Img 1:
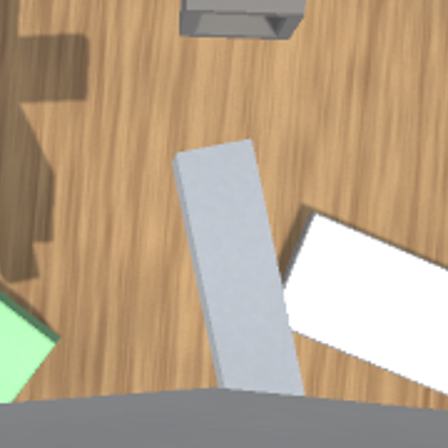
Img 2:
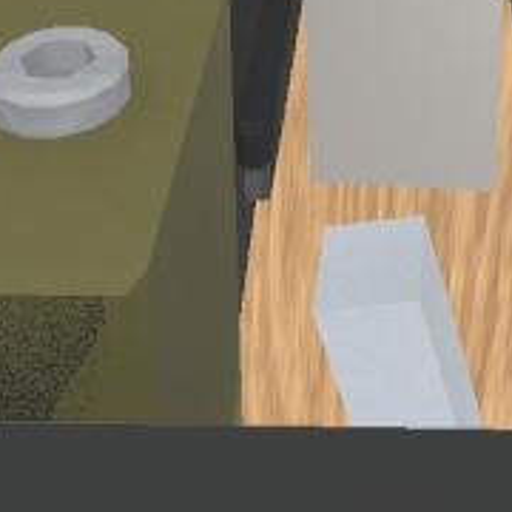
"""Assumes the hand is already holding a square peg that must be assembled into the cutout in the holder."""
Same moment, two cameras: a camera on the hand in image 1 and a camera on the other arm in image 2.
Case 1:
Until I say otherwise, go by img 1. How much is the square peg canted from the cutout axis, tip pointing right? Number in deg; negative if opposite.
-12

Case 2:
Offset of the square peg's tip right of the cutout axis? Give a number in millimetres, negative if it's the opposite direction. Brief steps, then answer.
Tip at x=210, y=150, cutout at x=239, y=25
Gap along the axis ≈ 14.0 mm
Pushed straight in, it lands at x=213, y=25
Its miss has a component of 26.5 px left
Scale that way ≈ 9.15 px/mm
Offset = 26.5 / 9.15 = 2.9 mm
Answer: -2.9
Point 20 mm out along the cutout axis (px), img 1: x=236, y=206
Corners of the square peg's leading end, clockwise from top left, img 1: x=176, y=153, x=251, y=138, x=243, y=148, x=171, y=162
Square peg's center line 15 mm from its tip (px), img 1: x=238, y=286
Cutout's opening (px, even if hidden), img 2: x=408, y=121
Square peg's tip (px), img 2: x=370, y=261
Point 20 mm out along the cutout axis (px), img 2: x=407, y=324
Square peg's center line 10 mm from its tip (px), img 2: x=398, y=354
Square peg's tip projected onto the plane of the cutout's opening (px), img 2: x=368, y=117
